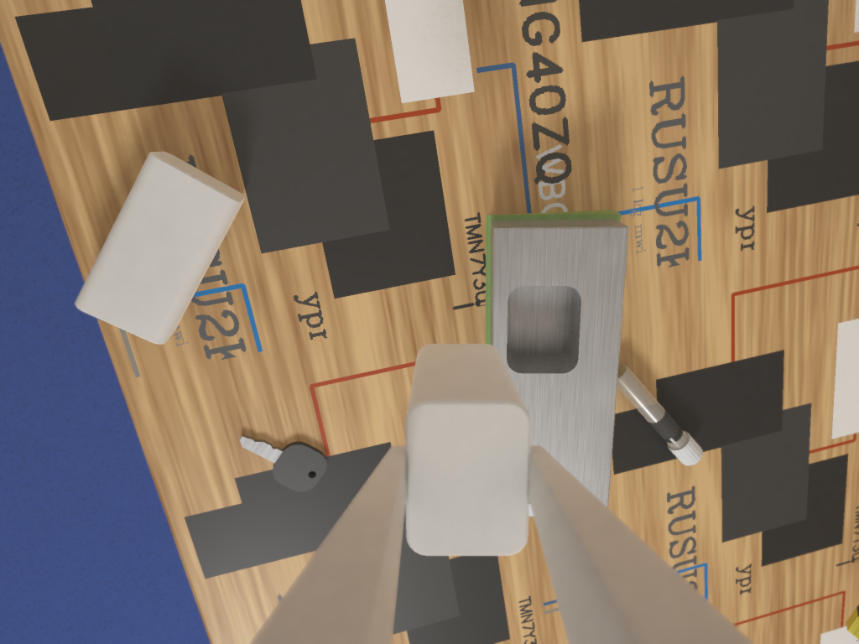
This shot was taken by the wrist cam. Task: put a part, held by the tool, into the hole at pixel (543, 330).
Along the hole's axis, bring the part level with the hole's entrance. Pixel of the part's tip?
[462, 330]
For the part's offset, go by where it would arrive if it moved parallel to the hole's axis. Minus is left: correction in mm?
36.5 mm
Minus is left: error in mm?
-36.5 mm
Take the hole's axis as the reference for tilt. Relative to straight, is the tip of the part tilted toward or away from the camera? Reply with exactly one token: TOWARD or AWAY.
AWAY
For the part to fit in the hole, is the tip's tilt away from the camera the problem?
Yes
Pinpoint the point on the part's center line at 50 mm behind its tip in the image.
[464, 450]
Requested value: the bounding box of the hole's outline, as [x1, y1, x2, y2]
[506, 285, 582, 373]
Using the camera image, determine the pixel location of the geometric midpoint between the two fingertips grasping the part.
[466, 462]
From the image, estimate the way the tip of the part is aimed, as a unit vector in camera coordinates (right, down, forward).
[0.00, -0.15, 0.99]
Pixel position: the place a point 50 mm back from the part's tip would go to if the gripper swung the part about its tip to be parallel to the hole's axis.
[453, 475]
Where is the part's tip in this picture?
[458, 397]
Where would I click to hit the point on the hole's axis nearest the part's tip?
[568, 397]
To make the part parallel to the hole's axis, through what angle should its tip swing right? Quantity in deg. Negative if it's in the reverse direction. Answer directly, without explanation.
4
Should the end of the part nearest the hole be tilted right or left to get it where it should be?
right
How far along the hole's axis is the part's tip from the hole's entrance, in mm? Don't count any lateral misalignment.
74.8 mm
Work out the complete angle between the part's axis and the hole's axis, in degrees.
9°
